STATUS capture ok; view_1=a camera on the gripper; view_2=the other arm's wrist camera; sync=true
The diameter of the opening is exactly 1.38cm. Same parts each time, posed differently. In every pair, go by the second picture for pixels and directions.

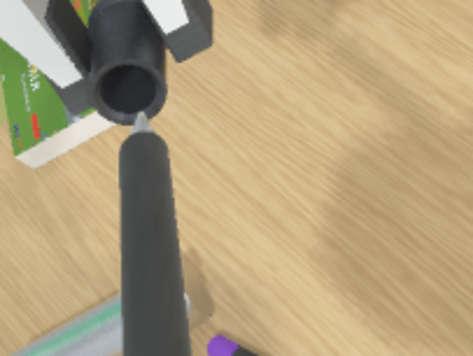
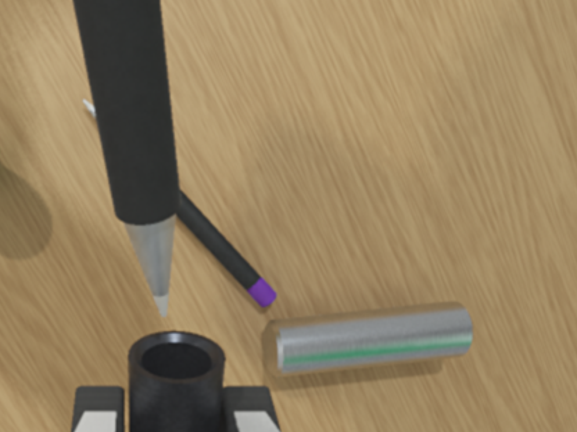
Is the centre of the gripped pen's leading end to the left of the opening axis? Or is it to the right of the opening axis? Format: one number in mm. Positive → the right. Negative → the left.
-2.7
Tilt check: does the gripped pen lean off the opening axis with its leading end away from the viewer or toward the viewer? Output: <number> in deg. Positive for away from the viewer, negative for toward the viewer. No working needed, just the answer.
13
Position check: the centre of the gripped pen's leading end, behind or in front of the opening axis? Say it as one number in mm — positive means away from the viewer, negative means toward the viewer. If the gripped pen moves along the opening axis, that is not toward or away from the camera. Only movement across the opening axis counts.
1.6
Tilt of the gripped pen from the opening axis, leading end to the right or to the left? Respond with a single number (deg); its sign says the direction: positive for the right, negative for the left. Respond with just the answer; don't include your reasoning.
8
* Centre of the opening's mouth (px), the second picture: (176, 355)

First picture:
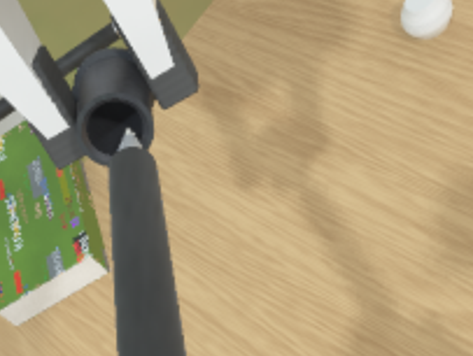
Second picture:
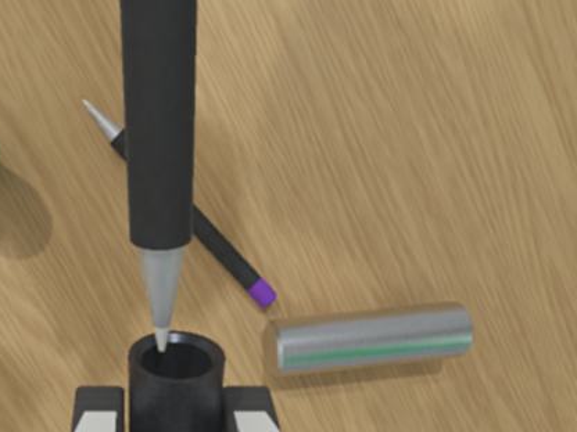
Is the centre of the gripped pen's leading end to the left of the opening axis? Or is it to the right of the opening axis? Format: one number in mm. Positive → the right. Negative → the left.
-2.9
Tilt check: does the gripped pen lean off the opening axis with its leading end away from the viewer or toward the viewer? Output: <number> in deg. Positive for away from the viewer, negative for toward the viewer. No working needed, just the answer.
1
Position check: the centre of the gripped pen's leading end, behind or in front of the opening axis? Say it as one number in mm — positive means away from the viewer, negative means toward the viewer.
1.5
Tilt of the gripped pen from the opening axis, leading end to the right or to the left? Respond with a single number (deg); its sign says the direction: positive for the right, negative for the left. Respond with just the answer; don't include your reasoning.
2
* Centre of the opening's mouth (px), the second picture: (176, 355)
